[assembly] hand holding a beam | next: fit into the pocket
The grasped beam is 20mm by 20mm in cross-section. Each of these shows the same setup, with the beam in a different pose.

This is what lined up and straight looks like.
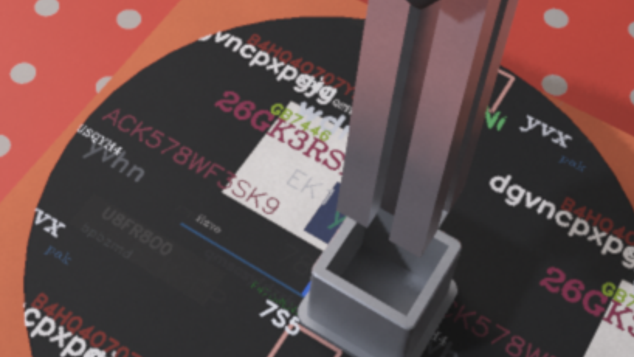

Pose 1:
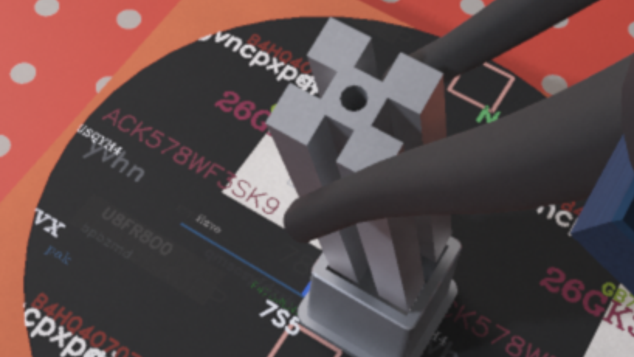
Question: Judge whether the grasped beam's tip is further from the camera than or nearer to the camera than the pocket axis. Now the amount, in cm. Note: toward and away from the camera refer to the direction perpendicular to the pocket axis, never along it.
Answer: 0.0 cm

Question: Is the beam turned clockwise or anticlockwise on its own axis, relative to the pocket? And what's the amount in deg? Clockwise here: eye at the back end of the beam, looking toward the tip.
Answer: 0°

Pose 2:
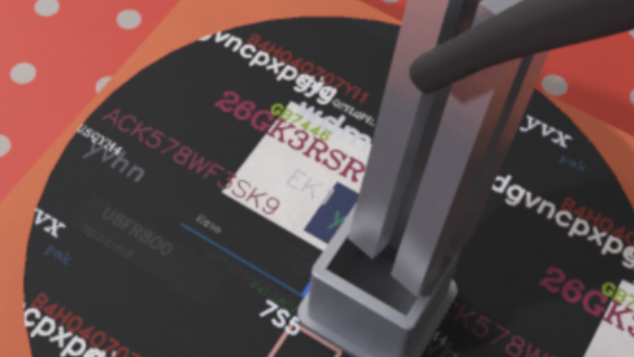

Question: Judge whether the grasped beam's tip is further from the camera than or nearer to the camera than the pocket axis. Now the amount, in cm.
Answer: further, 0.5 cm

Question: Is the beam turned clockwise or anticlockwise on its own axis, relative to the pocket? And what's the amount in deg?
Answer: clockwise, 11°

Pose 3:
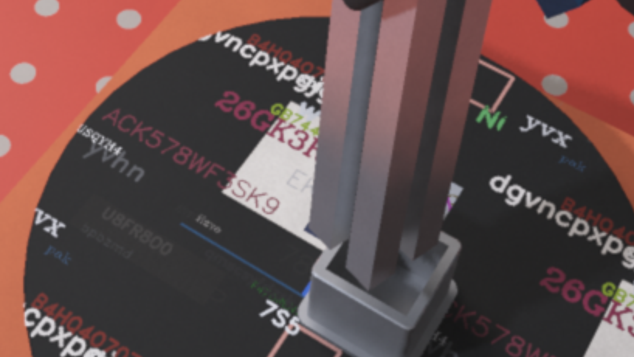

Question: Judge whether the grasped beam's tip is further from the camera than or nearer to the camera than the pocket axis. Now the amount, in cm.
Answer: nearer, 0.3 cm

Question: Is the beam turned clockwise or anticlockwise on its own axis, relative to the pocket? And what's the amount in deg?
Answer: clockwise, 20°
